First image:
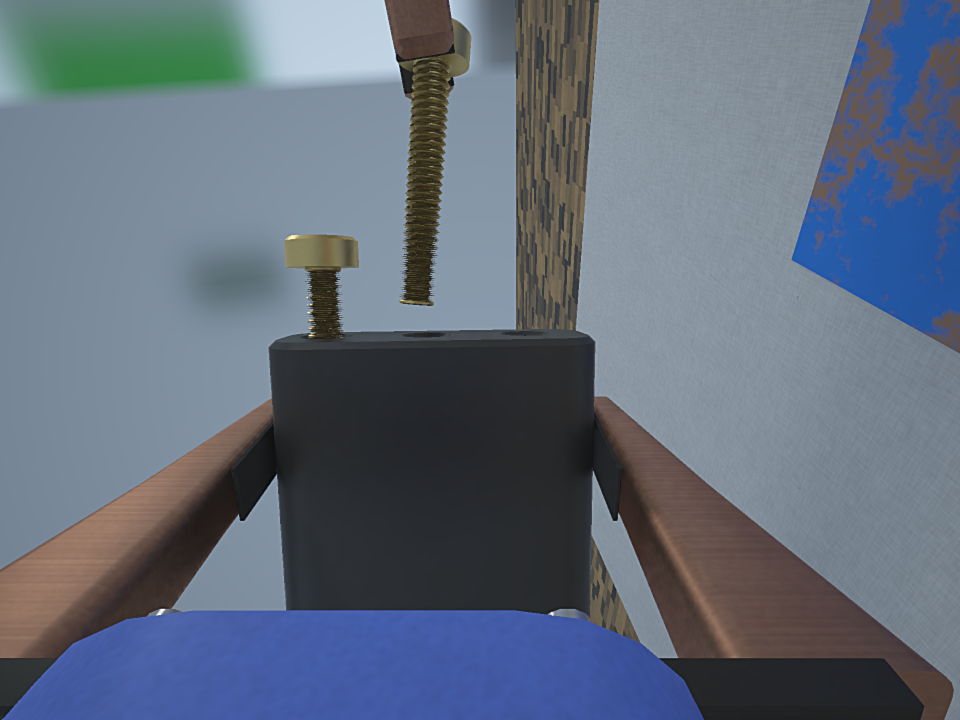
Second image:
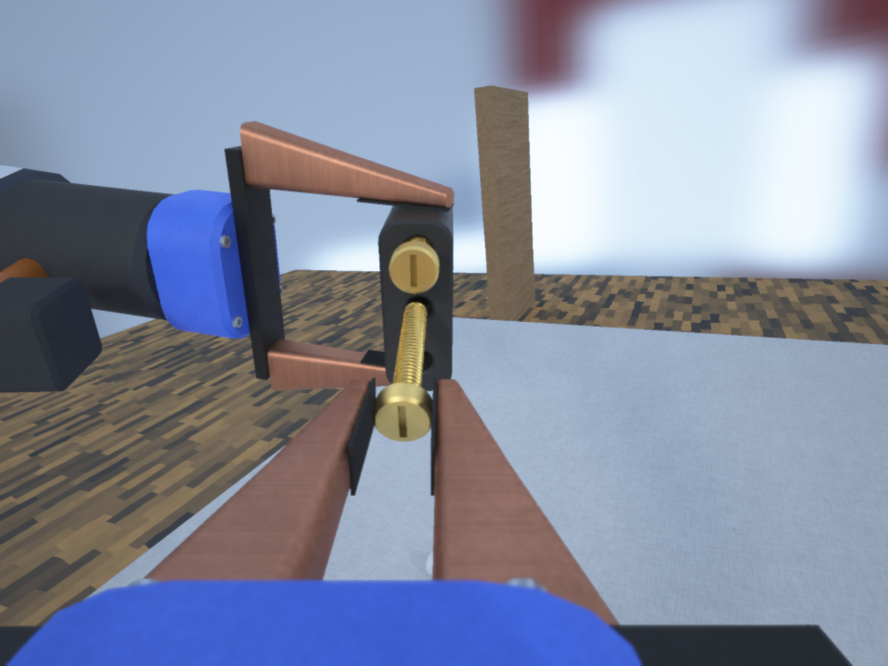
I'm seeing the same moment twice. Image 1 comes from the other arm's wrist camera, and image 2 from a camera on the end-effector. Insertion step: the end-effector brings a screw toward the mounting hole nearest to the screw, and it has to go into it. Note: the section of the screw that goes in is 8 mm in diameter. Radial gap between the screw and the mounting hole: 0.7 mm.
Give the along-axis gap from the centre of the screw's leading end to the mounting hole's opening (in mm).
6.8

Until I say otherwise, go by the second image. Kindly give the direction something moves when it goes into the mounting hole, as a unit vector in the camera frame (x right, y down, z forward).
[0.01, -0.45, 0.89]

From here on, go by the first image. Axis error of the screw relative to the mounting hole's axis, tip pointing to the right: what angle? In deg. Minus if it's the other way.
-5

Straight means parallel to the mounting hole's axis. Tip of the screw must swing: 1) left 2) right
2

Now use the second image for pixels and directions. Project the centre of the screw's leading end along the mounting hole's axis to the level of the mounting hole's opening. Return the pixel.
[416, 303]

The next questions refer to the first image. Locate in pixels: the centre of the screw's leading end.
[416, 304]

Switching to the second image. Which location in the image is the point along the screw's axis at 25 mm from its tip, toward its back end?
[410, 352]

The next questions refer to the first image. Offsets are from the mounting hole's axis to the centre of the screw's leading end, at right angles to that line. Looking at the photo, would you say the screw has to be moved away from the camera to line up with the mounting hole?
Yes

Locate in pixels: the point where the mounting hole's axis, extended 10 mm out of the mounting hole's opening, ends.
[426, 289]

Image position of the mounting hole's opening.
[427, 334]

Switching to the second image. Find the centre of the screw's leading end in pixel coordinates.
[415, 311]

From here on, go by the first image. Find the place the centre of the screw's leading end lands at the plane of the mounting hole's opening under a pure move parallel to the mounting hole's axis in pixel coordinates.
[417, 335]

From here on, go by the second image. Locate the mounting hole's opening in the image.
[419, 309]

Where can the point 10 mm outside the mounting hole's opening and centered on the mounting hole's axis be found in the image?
[417, 321]

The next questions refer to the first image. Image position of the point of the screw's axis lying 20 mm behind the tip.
[422, 210]
